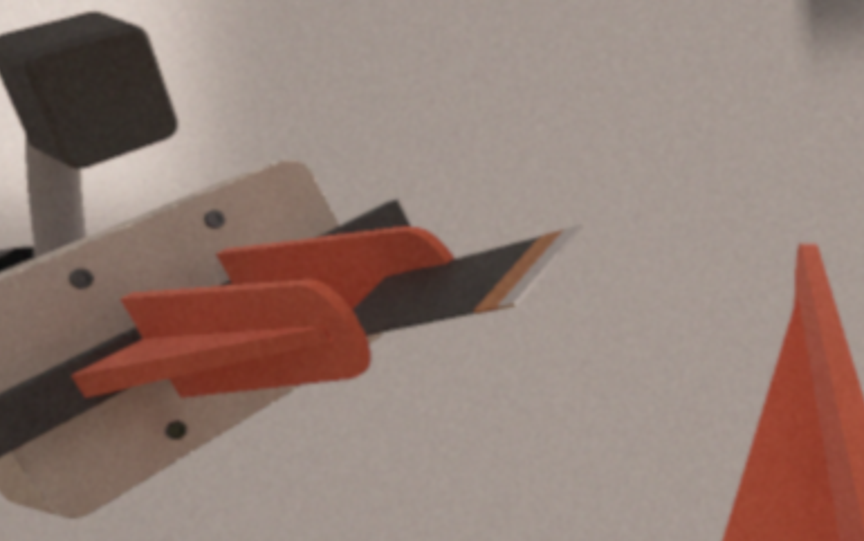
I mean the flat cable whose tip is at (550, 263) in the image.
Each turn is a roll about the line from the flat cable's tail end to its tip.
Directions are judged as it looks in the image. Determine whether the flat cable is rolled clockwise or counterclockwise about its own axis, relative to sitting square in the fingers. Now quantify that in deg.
counterclockwise, 12 deg
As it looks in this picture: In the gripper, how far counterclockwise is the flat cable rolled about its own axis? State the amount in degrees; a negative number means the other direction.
12
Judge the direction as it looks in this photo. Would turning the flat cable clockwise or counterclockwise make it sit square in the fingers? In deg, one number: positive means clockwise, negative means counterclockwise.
12
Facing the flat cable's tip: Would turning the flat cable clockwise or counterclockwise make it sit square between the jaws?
clockwise
